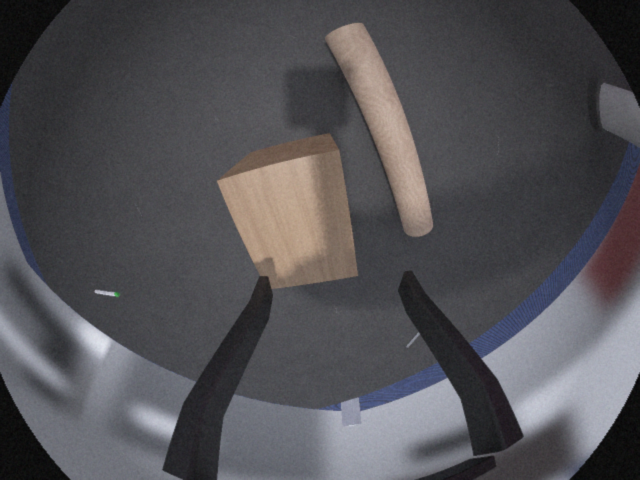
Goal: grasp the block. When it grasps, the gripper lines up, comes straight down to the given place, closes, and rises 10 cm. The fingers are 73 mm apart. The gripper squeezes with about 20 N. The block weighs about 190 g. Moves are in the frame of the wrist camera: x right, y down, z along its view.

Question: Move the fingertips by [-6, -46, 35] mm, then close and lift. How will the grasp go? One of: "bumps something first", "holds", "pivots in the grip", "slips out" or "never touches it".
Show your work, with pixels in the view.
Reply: Open fingertips: [273, 211] and [375, 209]
Their height above the table: 29 mm
Way in: a finger hits the block at [264, 253].
Answer: bumps something first

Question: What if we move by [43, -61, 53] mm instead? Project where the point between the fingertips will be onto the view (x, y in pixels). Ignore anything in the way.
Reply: [384, 195]

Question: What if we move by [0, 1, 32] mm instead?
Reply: [333, 277]
